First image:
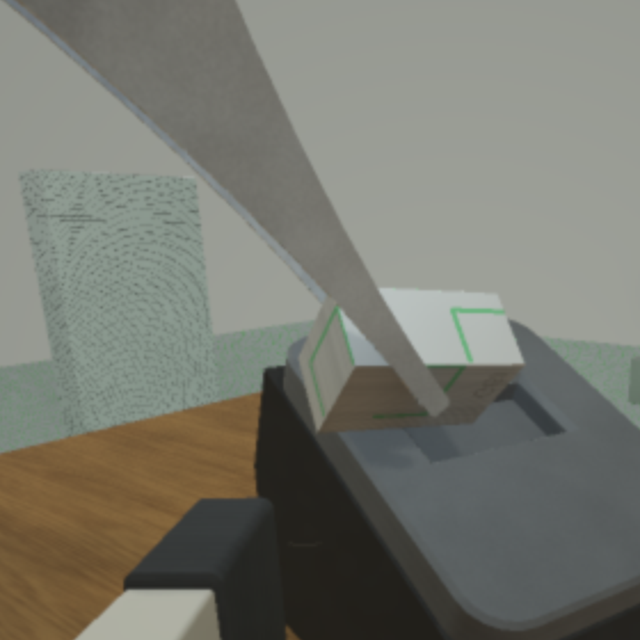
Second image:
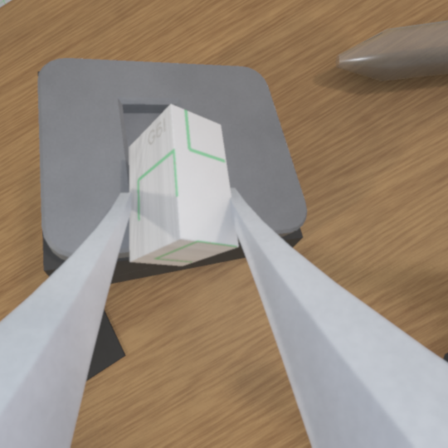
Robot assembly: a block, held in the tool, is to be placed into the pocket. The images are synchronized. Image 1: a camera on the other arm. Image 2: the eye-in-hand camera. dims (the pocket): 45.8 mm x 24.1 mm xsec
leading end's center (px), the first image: [388, 392]
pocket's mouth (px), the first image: [481, 412]
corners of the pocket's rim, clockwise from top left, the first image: [387, 398], [520, 376], [570, 426], [434, 457]
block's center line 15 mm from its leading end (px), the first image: [411, 358]
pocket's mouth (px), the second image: [158, 147]
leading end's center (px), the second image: [154, 205]
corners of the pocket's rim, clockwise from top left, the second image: [122, 101], [176, 101], [196, 197], [136, 202]
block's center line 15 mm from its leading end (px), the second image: [179, 189]
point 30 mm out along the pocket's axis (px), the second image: [175, 101]
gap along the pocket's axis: 6.5 mm
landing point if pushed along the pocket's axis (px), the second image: [151, 211]
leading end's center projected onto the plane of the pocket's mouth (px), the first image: [383, 413]

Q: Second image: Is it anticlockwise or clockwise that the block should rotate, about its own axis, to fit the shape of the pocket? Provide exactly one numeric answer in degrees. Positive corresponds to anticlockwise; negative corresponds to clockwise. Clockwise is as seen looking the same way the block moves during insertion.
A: +7.3

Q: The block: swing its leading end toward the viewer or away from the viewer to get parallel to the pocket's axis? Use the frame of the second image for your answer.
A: away

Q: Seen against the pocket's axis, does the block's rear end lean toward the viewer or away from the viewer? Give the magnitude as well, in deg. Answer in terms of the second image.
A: 10.9 degrees away

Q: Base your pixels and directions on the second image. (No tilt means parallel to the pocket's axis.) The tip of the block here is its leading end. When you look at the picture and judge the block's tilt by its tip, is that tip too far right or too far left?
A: The tip is too far left.

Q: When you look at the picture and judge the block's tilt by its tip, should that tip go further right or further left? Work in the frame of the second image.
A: The tip should go further right.

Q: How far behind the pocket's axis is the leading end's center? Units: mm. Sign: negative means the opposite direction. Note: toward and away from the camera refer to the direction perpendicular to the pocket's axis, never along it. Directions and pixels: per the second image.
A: -26.7

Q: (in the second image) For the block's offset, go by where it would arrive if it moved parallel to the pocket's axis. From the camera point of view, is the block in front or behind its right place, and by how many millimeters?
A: In front, 26.7 mm
